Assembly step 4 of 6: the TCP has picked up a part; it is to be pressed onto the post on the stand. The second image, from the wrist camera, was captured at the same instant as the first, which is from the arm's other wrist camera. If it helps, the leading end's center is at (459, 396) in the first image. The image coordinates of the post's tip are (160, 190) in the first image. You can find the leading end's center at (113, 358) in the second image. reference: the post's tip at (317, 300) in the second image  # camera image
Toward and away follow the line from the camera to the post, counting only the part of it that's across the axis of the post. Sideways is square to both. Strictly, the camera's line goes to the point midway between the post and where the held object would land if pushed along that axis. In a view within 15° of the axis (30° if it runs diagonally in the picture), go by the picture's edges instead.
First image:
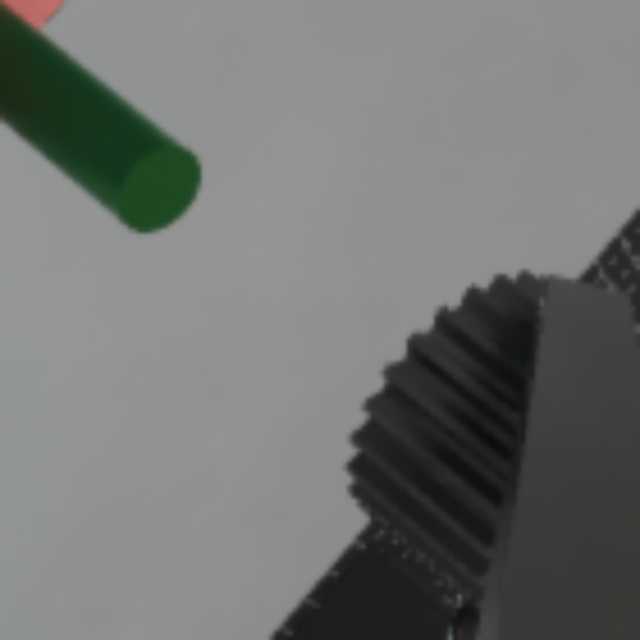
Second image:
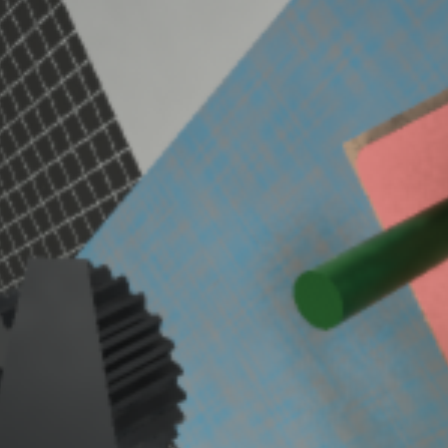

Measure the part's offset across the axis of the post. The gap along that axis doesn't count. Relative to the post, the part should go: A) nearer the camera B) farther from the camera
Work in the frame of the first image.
A
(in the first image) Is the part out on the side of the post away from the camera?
Yes
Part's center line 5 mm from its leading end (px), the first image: (490, 421)
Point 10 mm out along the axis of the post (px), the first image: (214, 234)
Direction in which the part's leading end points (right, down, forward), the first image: [-0.74, -0.57, 0.35]
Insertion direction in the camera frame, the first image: [-0.74, -0.57, 0.35]
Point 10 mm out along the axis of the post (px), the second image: (282, 320)
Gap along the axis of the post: 44.0 mm
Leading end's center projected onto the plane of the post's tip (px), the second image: (288, 268)
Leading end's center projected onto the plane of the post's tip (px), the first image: (211, 196)
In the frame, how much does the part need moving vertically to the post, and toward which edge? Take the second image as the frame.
7.8 mm, toward the bottom edge
